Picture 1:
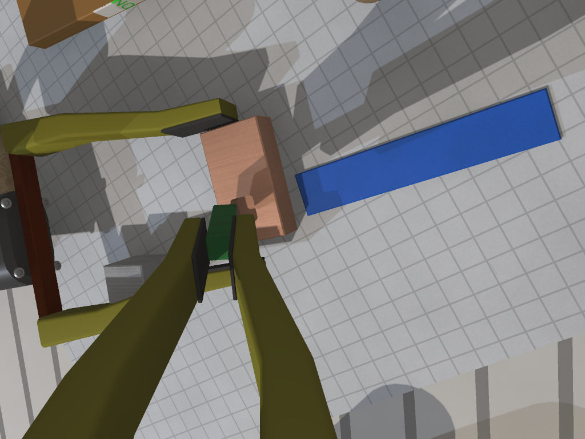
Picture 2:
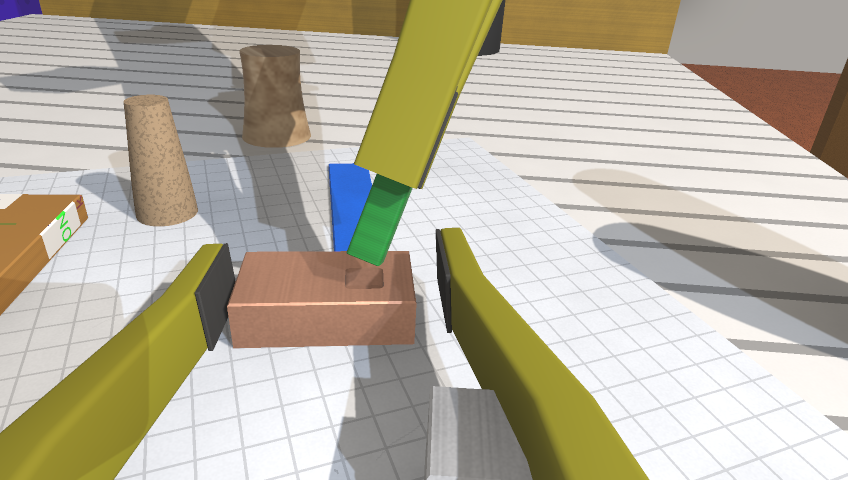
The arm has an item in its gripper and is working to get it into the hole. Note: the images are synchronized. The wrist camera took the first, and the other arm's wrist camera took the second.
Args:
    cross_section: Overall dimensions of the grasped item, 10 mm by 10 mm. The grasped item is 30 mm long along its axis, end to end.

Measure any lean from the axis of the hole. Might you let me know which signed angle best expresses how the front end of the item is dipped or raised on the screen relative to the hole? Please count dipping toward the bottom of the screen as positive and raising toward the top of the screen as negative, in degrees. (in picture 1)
-22°

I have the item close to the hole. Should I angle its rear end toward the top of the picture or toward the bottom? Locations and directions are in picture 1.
Top

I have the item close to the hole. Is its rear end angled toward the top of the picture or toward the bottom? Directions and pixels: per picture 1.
Bottom

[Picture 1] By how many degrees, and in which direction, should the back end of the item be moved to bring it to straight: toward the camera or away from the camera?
20°, away from the camera

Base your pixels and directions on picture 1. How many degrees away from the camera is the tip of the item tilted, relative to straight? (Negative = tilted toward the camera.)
20°

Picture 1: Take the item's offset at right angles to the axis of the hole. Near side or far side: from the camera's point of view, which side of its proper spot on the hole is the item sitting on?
Far side

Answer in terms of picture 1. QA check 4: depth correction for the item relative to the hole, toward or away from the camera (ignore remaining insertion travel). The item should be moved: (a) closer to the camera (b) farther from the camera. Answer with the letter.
a

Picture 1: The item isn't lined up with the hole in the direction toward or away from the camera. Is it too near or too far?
Too far

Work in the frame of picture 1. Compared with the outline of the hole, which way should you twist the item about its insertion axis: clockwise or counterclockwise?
Twist it counterclockwise.

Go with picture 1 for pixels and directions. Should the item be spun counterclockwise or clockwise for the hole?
Counterclockwise
